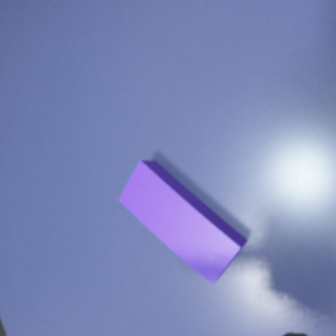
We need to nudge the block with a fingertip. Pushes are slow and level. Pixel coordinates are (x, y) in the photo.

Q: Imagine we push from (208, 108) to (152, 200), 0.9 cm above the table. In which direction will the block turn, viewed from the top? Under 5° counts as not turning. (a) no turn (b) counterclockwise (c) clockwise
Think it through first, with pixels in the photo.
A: In the photo, it goes mostly down.
The center of mass is at (180, 219).
The push's line passes left of the center of mass.
Pushing down, left of the center of mass, turns it counterclockwise.
Answer: b
